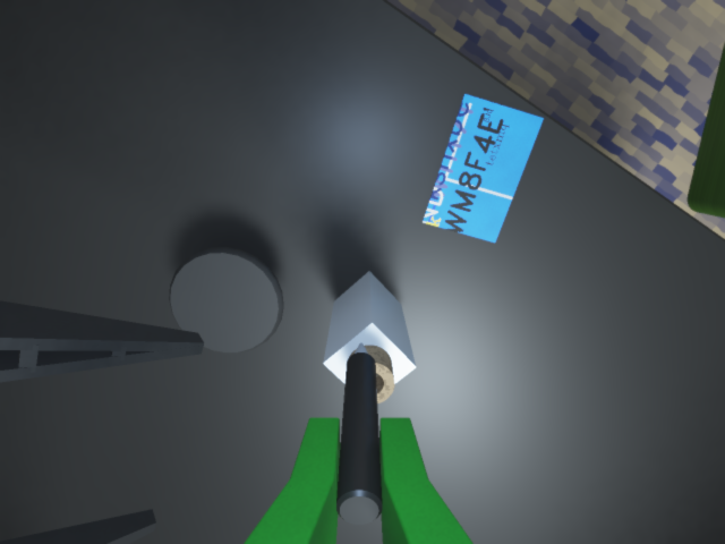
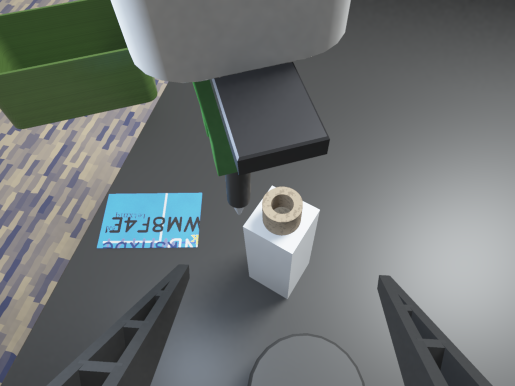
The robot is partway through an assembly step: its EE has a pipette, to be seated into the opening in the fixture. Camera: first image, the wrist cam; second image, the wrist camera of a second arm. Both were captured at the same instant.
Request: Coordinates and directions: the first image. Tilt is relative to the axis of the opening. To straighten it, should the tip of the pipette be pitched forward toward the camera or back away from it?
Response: The tip should be pitched back away from the camera.
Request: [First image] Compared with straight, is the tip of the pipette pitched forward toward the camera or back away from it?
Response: The tip is pitched forward toward the camera.
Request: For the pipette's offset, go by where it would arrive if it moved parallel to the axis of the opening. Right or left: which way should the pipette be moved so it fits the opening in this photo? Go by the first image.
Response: right
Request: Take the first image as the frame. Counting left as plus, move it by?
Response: -4 mm
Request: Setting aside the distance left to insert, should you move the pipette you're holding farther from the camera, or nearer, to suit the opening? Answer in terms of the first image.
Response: Farther
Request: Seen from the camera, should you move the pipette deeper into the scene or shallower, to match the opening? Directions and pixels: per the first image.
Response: Deeper
